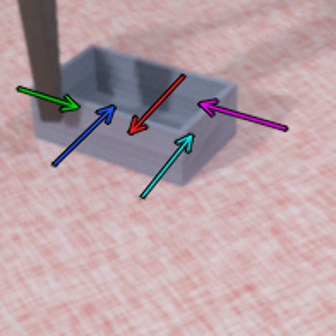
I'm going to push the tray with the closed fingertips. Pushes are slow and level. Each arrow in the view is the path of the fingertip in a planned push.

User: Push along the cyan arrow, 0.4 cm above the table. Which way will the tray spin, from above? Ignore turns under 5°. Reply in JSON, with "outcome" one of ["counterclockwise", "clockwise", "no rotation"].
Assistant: {"outcome": "counterclockwise"}
